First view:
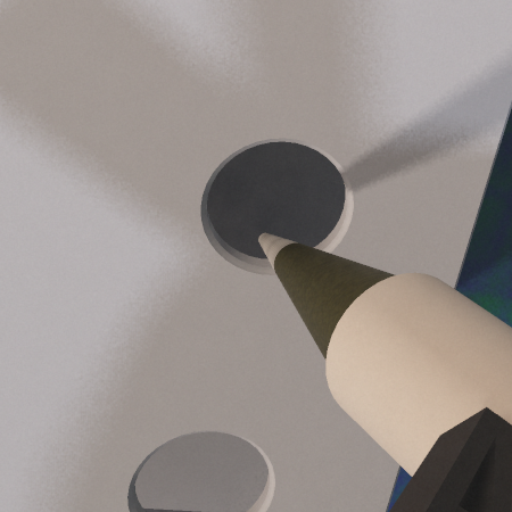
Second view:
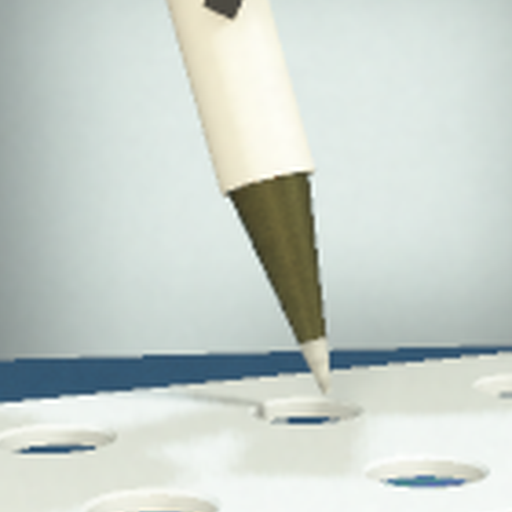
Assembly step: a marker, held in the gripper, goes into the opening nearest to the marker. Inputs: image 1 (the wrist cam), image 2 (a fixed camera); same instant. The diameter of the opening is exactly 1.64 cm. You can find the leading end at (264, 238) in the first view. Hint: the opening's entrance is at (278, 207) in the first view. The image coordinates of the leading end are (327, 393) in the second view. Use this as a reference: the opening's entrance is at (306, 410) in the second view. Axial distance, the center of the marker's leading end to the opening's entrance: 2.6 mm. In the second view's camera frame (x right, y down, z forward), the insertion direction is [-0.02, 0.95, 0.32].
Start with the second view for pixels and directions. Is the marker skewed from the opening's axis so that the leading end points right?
Yes

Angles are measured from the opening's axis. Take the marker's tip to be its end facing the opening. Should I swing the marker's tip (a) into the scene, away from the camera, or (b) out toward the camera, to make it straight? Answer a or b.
a

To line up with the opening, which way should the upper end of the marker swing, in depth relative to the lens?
Toward the lens

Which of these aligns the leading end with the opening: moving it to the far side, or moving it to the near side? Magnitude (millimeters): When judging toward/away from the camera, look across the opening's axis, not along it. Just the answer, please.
Near side, 0.3 mm
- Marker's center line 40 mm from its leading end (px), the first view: (436, 377)
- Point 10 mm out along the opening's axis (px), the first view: (284, 243)
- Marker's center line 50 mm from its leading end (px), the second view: (237, 72)
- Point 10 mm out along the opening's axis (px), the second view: (305, 346)
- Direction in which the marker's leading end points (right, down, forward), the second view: [0.26, 0.96, 0.13]
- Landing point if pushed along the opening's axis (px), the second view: (327, 409)
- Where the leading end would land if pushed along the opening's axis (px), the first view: (263, 229)
